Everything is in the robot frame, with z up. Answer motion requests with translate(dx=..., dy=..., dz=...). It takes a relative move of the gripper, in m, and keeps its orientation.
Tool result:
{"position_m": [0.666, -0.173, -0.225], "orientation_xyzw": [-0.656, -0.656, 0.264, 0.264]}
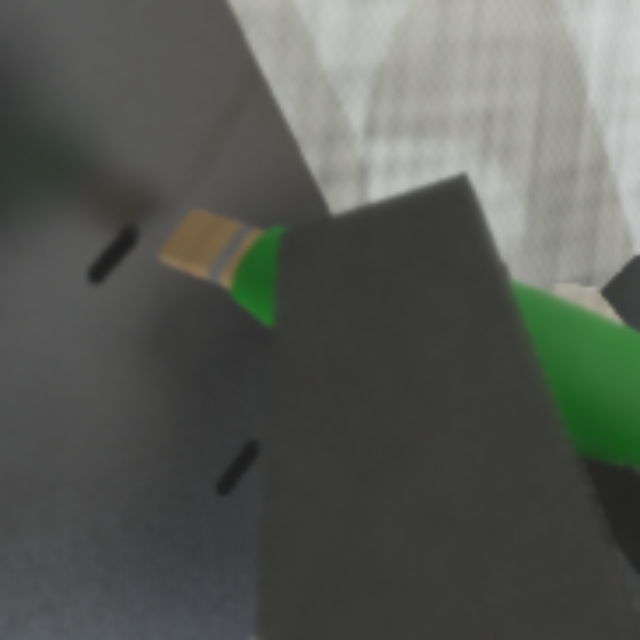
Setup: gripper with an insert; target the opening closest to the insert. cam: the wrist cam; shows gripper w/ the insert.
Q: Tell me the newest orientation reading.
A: [-0.656, -0.656, 0.264, 0.264]
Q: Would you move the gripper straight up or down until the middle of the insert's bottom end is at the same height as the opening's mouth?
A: translate(dx=0.000, dy=0.000, dz=-0.002)
